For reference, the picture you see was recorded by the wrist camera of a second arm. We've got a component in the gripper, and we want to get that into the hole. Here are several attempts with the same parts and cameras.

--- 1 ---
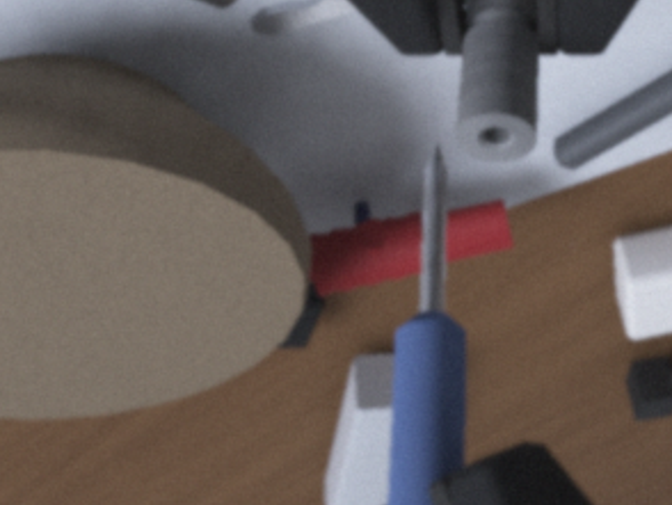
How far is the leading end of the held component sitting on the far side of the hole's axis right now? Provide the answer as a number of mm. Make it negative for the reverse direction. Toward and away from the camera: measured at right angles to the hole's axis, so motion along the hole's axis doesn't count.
-7.5

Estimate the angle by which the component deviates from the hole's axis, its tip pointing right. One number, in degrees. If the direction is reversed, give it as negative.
-3
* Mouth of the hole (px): [496, 138]
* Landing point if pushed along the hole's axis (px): [442, 93]

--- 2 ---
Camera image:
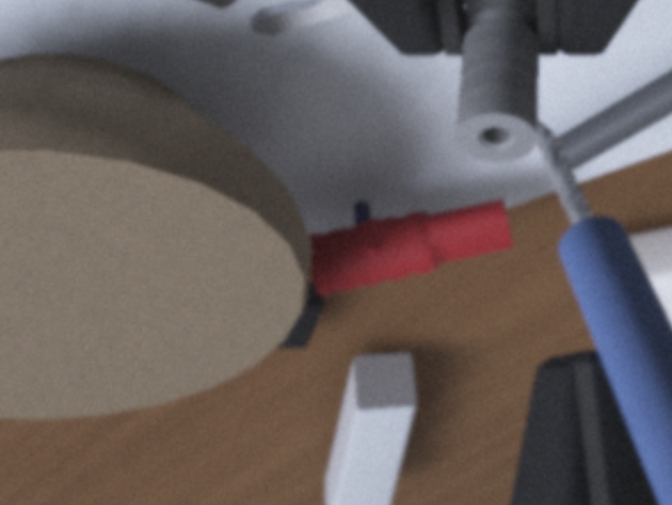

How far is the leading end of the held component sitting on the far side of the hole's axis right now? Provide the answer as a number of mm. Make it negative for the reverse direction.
-6.2

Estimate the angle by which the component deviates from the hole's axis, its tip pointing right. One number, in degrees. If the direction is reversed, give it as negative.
-14
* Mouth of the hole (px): [496, 138]
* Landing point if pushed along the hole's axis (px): [538, 106]

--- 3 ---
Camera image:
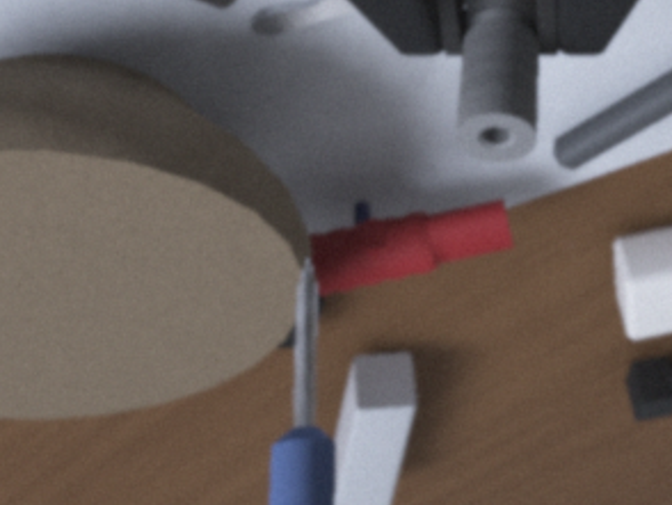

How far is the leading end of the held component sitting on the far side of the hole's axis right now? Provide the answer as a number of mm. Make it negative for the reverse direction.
12.6

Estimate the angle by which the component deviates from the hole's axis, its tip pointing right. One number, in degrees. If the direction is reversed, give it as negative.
-8
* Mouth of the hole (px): [496, 138]
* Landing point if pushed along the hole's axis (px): [322, 180]

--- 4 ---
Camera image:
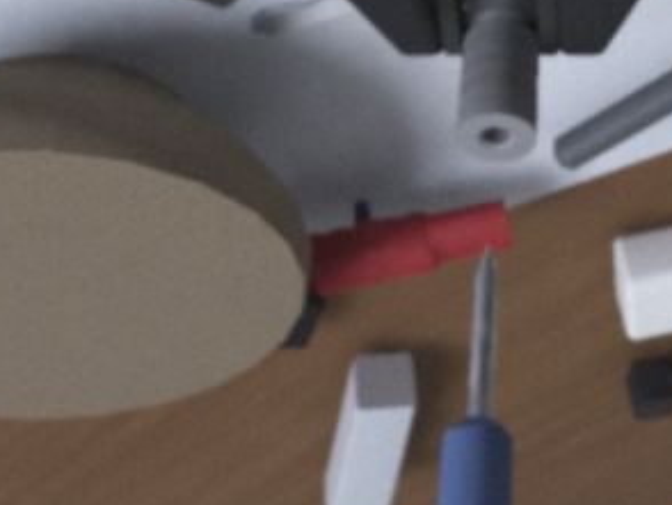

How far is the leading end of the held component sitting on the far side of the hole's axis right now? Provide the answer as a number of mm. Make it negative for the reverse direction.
0.2

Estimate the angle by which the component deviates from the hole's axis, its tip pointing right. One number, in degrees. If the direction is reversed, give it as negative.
0
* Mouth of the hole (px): [496, 138]
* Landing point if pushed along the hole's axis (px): [495, 139]

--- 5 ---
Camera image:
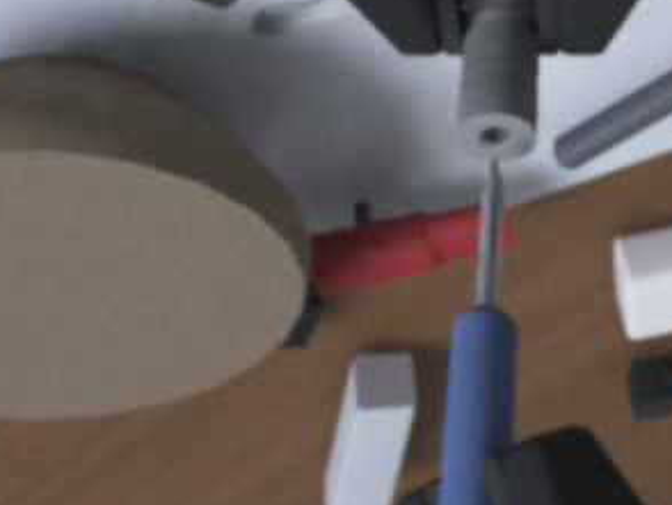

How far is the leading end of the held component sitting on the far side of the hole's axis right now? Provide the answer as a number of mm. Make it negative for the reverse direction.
0.0

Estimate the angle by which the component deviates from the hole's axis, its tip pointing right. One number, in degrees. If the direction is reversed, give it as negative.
0
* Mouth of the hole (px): [496, 138]
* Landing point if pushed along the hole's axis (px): [496, 138]

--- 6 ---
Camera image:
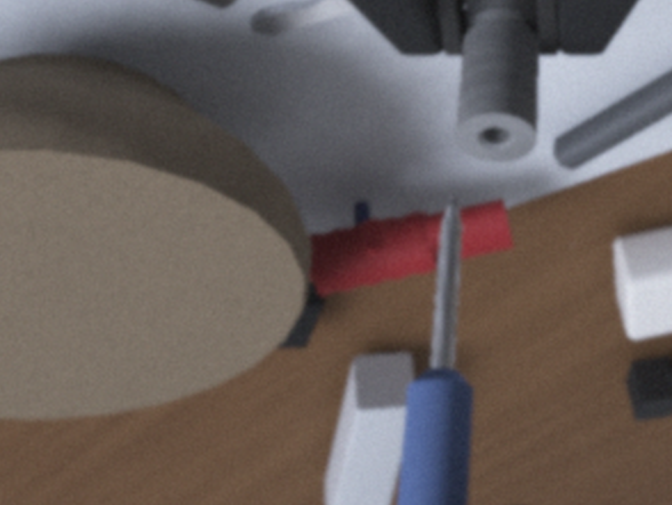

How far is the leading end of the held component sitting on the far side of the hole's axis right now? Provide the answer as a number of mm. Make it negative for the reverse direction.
-0.5

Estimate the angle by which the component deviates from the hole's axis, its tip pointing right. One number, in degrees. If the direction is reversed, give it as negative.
-1
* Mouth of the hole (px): [496, 138]
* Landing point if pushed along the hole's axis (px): [459, 133]

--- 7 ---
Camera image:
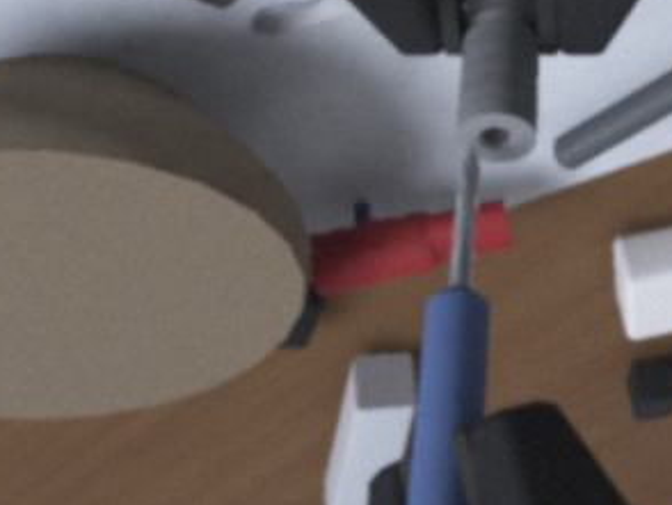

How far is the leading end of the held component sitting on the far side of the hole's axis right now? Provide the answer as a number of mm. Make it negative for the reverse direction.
1.0

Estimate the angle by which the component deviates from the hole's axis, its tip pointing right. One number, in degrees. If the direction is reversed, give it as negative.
0
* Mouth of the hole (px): [496, 138]
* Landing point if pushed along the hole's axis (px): [471, 142]

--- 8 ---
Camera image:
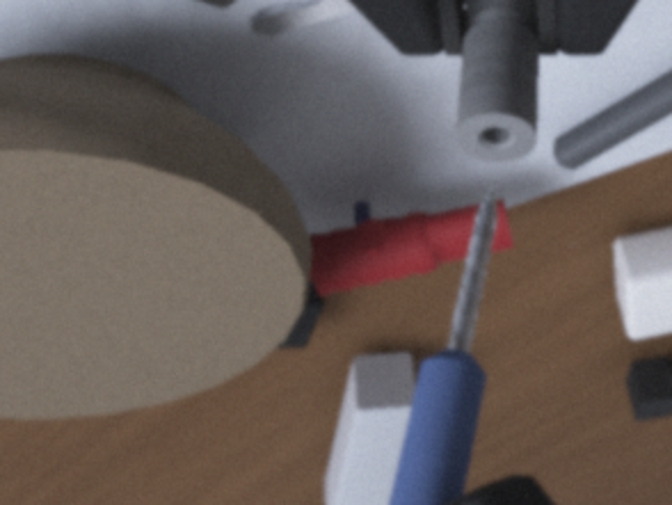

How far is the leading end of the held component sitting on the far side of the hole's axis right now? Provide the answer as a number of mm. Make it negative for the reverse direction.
-1.5

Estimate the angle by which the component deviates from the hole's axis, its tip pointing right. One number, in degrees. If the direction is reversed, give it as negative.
8
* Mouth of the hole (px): [496, 138]
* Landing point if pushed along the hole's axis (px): [496, 131]
